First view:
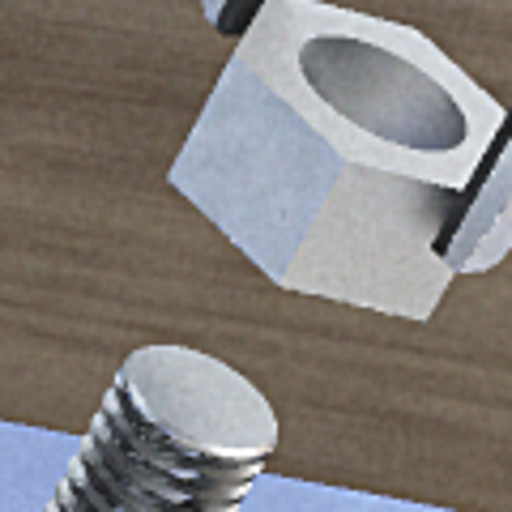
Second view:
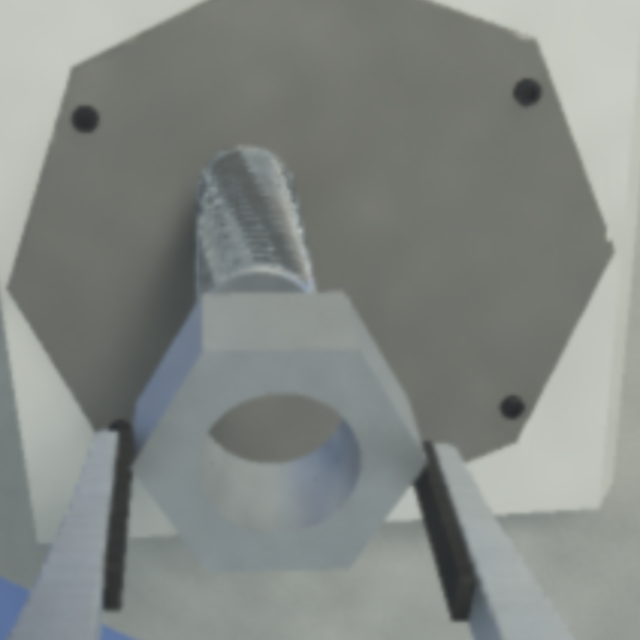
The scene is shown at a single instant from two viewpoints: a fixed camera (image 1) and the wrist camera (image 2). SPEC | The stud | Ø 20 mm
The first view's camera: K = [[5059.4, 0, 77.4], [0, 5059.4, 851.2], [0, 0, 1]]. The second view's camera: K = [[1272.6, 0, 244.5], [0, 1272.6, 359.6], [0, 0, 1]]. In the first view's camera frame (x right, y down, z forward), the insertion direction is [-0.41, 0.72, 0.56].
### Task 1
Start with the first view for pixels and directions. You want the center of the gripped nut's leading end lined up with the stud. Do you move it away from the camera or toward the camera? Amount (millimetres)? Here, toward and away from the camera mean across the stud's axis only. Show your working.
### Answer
The first view: leading end at (313, 217), stud at (202, 396)
The second view: leading end at (272, 399), stud at (259, 325)
Let g be the gap along the axis, d the offset away from the first view's camera, and s the offset to the right in the first view
s ≈ 1.0 mm
In the first view it looks 23.0 mm out along the axis: 0.87 g + 0.49 d = 23.0
In the second view it looks 10.2 mm out along the axis: 0.43 g - 0.83 d - 0.37 s = 10.2
Solving: g = 26.0 mm, d = 0.7 mm
Answer: Toward, 0.7 mm
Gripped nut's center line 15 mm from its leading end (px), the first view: (374, 107)
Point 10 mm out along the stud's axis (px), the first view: (241, 328)
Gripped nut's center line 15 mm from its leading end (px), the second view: (278, 456)
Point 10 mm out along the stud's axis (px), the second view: (262, 354)
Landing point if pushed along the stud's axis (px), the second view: (263, 319)
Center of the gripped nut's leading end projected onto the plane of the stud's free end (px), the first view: (212, 398)

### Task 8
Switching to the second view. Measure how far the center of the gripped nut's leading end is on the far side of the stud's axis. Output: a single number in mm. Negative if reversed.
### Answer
-1.0
